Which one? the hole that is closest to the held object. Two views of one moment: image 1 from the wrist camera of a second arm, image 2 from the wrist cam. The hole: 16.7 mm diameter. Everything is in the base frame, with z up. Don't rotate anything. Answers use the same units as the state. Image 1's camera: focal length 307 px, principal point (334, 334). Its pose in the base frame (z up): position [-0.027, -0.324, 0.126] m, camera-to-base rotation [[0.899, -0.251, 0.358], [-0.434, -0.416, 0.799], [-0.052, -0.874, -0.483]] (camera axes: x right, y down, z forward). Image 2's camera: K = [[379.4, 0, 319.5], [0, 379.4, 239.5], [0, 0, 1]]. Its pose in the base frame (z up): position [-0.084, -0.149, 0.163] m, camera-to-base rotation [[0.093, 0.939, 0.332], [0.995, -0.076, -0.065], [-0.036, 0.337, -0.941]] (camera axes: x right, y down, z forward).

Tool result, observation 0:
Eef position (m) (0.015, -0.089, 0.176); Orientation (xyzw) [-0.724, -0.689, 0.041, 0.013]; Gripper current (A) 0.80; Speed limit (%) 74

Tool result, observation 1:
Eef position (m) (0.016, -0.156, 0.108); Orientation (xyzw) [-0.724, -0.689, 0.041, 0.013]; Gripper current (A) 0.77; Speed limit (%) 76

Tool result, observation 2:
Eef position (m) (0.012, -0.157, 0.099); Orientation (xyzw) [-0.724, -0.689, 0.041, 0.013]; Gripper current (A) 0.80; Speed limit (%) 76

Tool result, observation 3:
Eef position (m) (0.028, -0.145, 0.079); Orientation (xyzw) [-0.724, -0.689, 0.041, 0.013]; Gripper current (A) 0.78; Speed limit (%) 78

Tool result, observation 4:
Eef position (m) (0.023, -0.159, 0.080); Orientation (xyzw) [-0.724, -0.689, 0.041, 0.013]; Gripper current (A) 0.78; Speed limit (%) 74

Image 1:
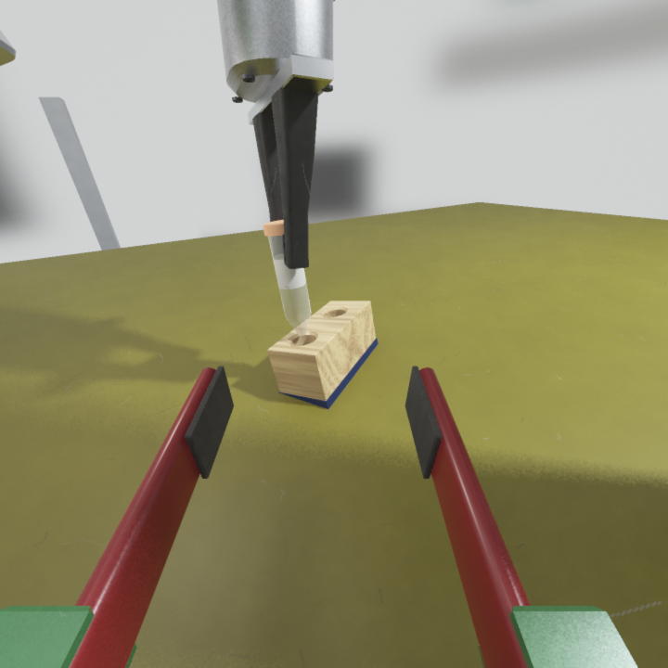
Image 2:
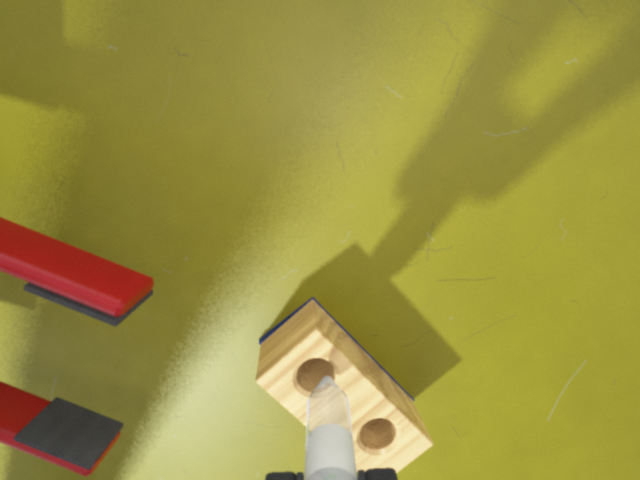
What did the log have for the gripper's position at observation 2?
(0.012, -0.157, 0.099)
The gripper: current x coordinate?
0.023
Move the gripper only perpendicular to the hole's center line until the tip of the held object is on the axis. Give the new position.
(0.021, -0.163, 0.080)
